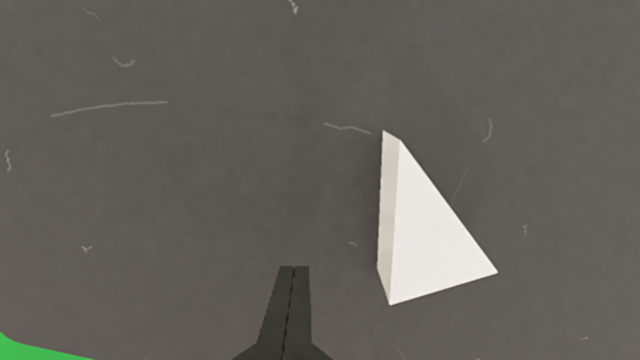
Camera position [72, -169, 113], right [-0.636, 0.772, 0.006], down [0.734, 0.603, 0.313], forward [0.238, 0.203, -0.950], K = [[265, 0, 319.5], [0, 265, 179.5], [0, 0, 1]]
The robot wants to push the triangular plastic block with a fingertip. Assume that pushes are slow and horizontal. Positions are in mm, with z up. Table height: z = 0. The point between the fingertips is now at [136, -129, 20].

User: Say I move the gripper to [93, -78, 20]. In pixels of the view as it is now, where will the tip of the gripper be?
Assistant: [454, 278]

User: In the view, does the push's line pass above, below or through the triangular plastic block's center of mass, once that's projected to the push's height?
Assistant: Below it

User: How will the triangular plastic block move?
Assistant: It slides, and turns counterclockwise by about 55° (seen from above).
